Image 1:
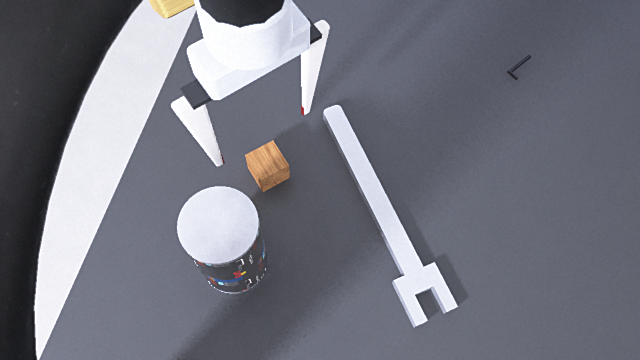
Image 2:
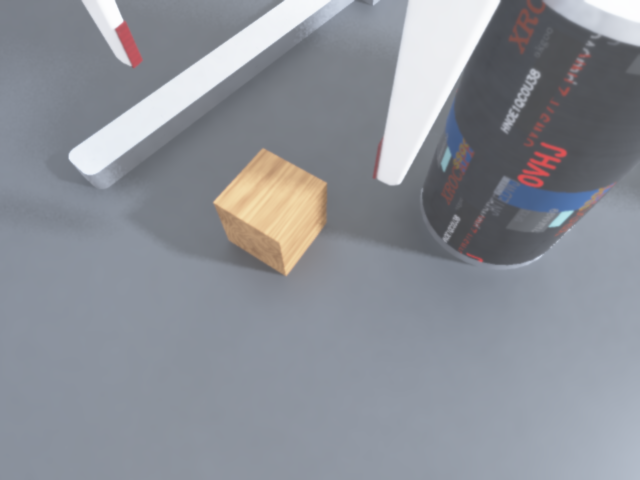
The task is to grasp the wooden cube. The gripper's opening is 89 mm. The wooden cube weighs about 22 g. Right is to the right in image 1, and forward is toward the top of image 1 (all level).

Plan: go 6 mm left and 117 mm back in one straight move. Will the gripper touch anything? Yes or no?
Yes
